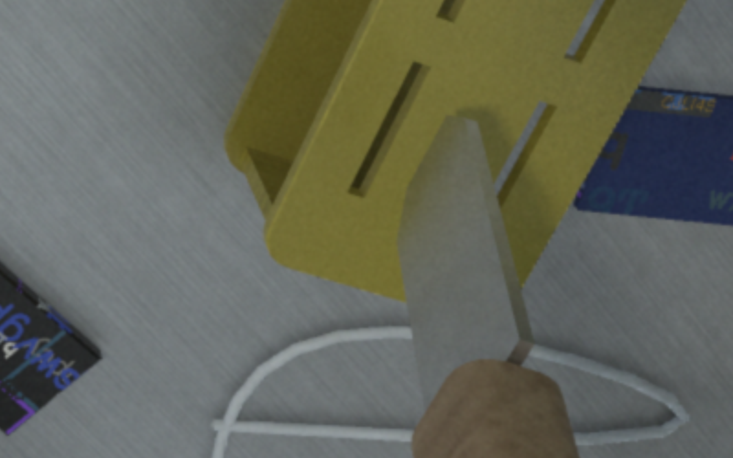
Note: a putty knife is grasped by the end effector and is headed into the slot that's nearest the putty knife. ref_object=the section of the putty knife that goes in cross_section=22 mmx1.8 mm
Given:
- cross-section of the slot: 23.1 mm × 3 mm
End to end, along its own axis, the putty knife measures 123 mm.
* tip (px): (429, 152)
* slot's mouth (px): (388, 131)
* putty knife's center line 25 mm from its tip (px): (450, 252)
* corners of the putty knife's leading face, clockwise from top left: (446, 114), (452, 116), (412, 189), (406, 187)
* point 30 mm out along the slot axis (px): (448, 223)
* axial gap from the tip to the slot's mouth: 11.9 mm
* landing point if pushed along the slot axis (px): (406, 119)
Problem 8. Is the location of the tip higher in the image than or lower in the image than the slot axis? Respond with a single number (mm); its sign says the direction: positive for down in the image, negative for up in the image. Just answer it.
-2.0
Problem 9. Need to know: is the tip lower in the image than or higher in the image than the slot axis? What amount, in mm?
2.0 mm higher
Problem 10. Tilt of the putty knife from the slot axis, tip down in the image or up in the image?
up
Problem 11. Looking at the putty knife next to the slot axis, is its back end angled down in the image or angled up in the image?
down
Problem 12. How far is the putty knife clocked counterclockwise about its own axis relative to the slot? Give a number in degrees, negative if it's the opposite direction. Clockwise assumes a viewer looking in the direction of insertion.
3
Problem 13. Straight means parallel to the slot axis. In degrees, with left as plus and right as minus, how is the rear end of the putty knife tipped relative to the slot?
+9°
